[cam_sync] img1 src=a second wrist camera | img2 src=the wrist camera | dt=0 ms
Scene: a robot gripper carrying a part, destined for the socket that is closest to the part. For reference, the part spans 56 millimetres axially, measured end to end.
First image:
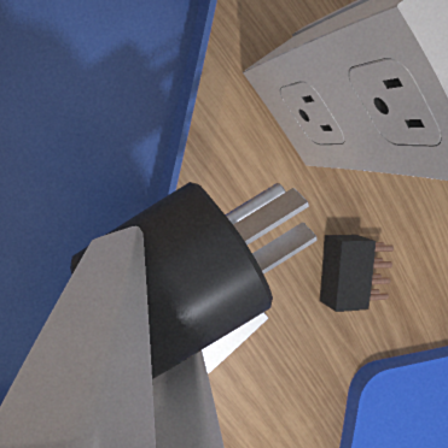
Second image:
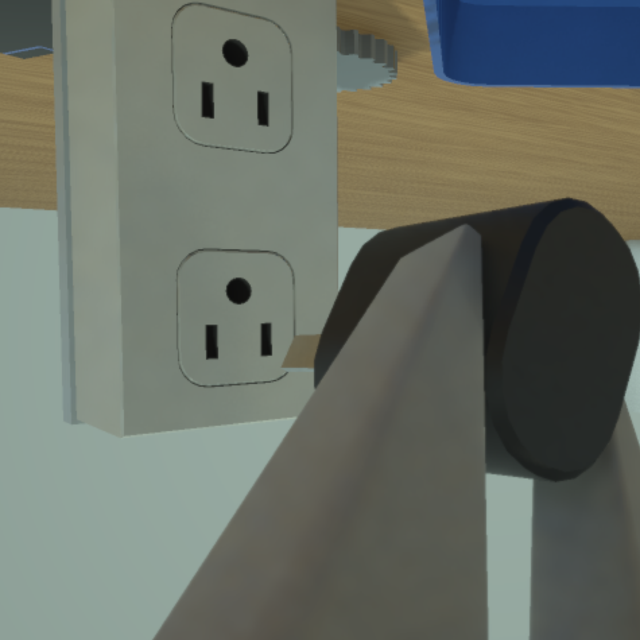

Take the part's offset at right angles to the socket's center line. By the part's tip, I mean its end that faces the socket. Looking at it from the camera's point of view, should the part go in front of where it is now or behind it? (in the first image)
behind

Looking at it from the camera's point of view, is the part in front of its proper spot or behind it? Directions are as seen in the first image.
front

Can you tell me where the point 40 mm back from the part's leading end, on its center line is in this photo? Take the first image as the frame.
[159, 286]

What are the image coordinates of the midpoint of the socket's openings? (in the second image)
[239, 317]

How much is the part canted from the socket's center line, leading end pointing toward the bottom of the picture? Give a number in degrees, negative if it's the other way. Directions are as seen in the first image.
7

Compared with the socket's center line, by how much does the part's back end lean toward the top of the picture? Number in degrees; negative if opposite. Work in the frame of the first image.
7

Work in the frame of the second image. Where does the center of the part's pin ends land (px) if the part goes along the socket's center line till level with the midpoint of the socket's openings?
[227, 333]

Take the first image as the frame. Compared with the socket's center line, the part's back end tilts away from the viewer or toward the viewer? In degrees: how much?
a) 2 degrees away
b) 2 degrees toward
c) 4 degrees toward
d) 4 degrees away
a

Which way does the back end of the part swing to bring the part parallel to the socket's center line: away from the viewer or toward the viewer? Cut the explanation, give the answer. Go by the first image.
Toward

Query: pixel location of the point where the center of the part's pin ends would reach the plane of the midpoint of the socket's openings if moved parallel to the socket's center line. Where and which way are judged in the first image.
[404, 112]

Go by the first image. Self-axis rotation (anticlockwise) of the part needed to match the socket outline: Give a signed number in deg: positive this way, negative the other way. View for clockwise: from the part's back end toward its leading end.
30

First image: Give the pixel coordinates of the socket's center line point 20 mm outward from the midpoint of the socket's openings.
[345, 142]

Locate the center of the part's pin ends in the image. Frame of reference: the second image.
[328, 344]

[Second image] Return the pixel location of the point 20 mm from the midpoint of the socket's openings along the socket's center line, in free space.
[281, 320]

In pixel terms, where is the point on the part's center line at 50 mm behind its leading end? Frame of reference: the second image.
[543, 338]

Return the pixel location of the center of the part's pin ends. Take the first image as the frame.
[295, 202]

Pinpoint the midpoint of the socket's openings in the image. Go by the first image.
[392, 104]

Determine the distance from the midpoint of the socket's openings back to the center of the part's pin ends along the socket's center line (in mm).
42.9 mm

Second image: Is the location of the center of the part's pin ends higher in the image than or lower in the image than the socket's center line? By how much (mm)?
Lower, 3.7 mm
